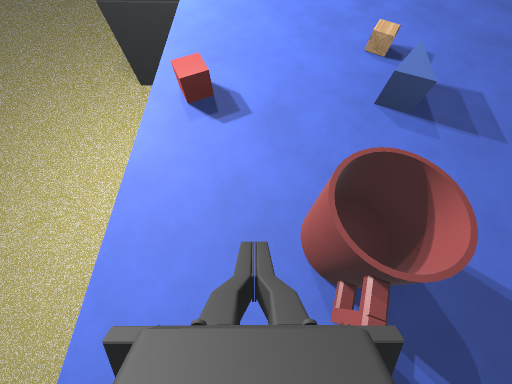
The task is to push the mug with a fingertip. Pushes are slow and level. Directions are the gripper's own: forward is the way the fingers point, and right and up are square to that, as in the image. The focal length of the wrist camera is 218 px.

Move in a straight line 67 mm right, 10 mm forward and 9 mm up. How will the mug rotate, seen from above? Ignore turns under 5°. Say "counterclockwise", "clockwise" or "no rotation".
no rotation

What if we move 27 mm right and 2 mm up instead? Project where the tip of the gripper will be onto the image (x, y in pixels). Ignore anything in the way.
[299, 249]

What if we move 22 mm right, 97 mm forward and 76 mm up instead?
[279, 113]

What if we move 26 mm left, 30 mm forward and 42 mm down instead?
[221, 273]

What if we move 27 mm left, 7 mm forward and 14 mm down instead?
[212, 264]

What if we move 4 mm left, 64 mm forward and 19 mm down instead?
[249, 225]

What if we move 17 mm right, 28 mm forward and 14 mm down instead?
[277, 244]

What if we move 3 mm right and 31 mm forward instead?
[258, 226]

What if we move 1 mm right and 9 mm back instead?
[256, 262]
